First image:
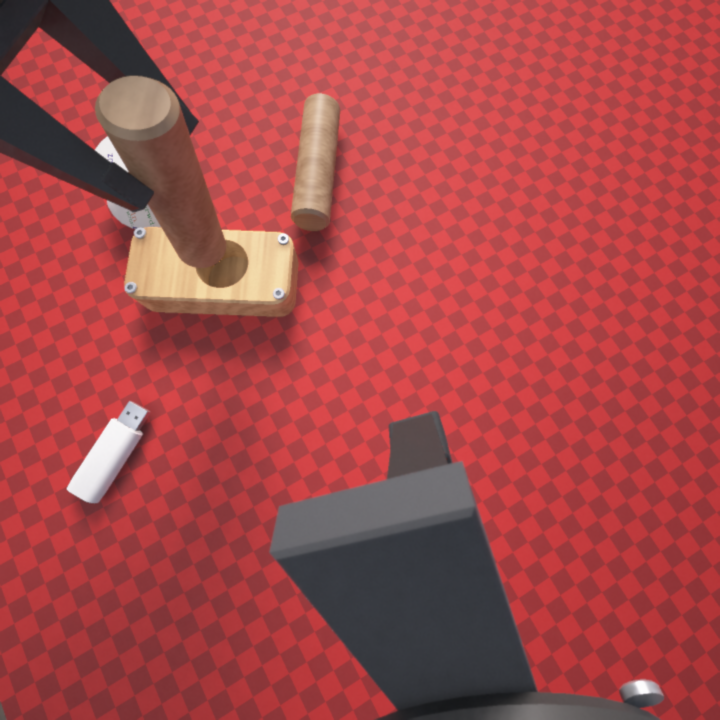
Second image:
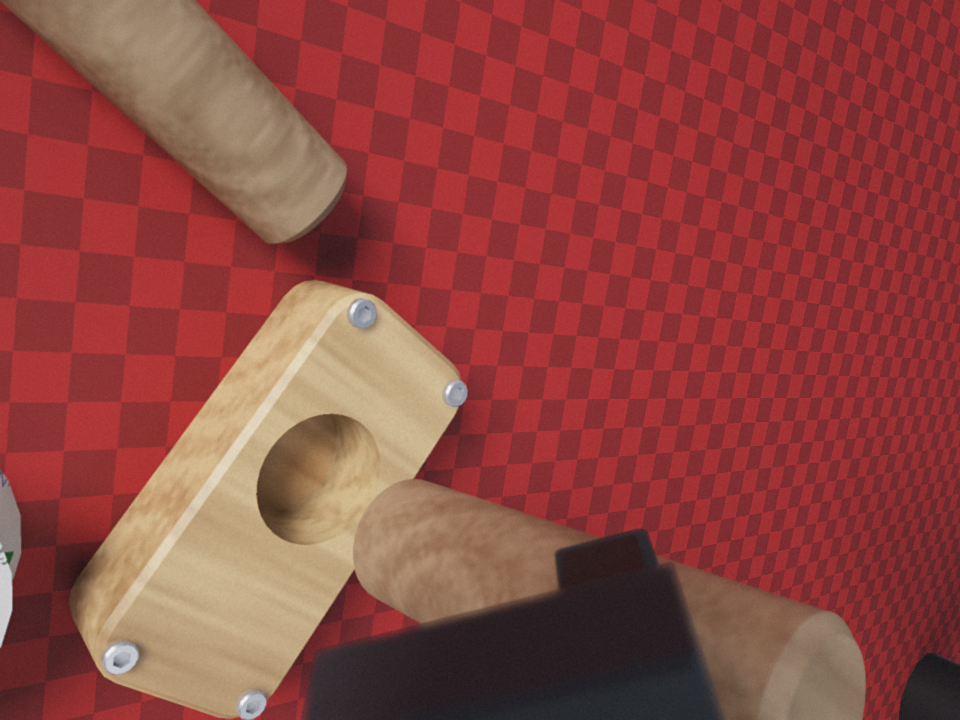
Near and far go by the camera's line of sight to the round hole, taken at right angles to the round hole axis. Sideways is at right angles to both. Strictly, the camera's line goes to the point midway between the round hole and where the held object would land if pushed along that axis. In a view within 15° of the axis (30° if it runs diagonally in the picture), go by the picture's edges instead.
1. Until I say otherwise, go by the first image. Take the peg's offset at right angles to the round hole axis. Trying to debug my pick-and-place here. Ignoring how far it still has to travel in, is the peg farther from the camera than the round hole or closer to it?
Closer
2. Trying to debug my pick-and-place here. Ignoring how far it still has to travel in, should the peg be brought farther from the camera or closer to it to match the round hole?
Farther
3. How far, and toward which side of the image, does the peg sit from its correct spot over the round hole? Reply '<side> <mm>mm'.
left 3.5mm
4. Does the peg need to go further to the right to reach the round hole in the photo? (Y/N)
Y
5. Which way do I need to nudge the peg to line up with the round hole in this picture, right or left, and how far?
Right, 3.5 mm
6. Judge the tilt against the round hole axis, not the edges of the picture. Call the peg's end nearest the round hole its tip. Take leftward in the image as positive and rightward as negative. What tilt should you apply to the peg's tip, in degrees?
-7°
